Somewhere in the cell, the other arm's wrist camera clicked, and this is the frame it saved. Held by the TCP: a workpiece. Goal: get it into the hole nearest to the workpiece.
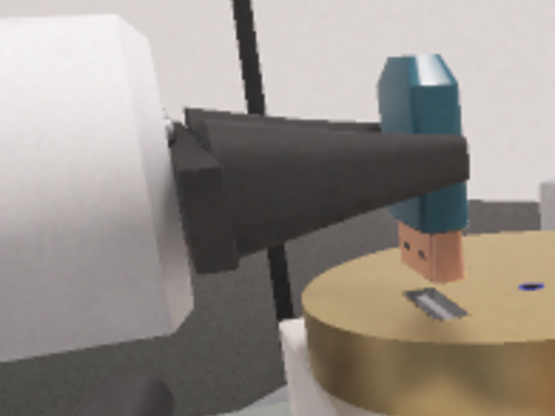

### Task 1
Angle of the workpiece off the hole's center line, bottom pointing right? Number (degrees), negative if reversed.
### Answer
0
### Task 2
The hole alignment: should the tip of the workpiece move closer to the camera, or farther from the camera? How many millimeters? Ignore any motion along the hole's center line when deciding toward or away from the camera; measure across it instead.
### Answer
Unclear from this view: probably between 5 mm closer and 6 mm farther. I'd look again from closer, or from another side.
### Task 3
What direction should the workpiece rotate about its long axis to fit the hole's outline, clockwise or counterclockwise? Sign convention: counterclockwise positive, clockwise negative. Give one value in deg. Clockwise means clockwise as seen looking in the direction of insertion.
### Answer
0
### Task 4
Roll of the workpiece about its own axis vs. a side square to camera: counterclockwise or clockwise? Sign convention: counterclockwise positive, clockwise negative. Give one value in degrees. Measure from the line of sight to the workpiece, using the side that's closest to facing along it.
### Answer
+17
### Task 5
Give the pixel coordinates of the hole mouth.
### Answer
(434, 303)
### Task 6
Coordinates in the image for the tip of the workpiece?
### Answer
(431, 270)
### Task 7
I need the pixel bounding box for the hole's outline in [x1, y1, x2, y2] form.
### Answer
[404, 288, 468, 320]
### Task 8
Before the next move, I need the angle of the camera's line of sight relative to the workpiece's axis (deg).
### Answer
76 deg
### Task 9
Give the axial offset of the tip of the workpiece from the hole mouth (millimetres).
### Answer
8 mm
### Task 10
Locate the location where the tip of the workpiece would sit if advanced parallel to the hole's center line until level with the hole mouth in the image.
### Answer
(434, 303)
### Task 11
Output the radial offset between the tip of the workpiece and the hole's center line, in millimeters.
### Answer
0 mm
